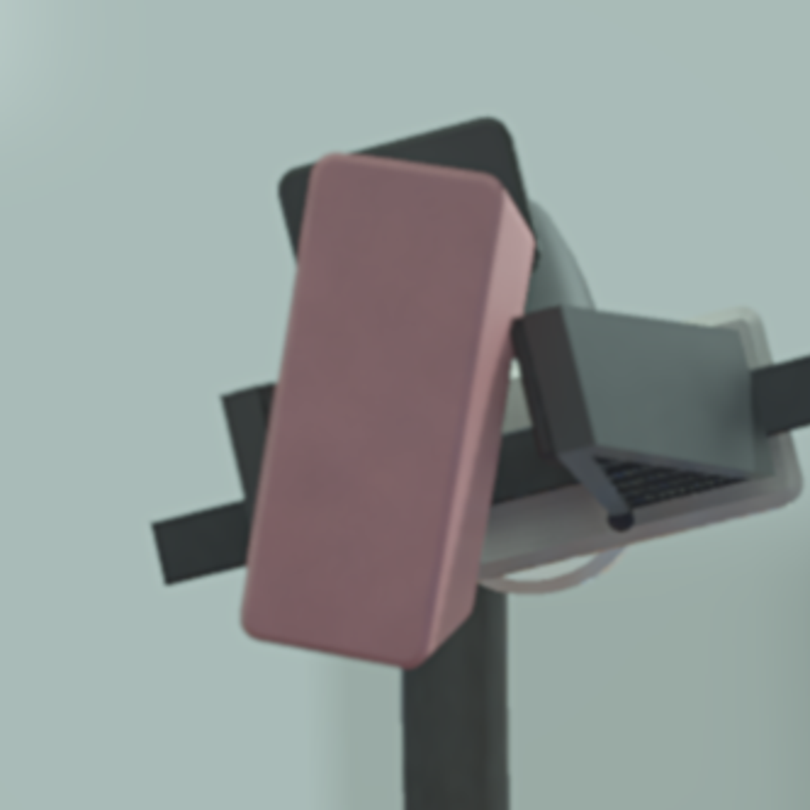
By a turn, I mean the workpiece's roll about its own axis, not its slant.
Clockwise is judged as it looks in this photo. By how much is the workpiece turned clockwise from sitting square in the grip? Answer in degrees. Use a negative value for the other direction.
24
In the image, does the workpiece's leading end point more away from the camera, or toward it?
toward
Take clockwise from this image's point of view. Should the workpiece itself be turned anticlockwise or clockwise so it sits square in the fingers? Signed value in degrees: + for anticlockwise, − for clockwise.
24
